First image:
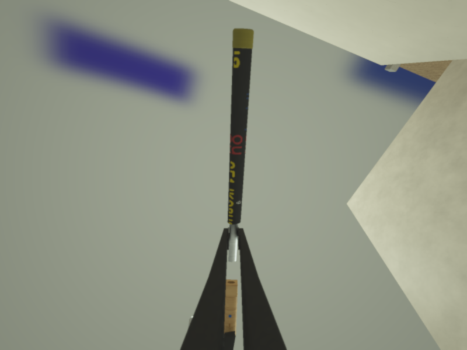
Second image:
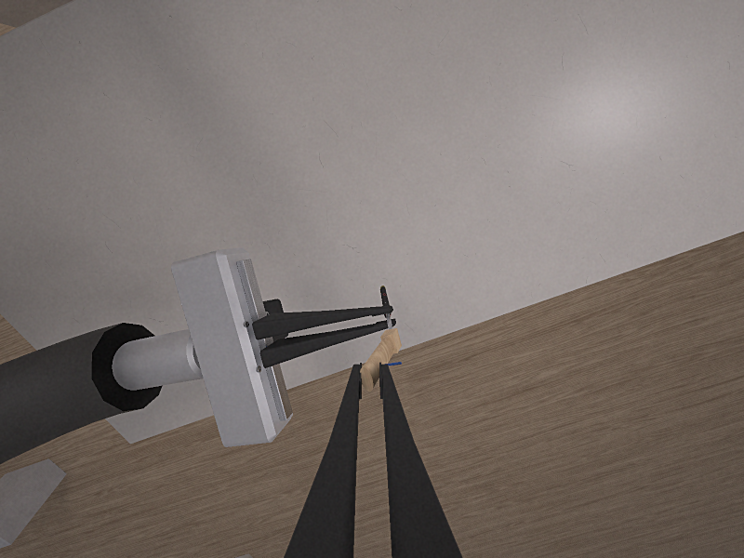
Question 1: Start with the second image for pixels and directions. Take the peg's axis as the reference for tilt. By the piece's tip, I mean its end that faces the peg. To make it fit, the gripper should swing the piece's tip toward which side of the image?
Left
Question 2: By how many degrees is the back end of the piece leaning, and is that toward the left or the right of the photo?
17°, toward the left.
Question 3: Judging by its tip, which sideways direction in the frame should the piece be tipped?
Left
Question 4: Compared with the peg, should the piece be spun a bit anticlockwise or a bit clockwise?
clockwise
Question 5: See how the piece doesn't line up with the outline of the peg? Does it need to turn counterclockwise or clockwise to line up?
clockwise
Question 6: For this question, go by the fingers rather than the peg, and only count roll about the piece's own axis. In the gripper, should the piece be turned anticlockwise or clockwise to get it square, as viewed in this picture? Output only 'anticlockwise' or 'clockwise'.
clockwise
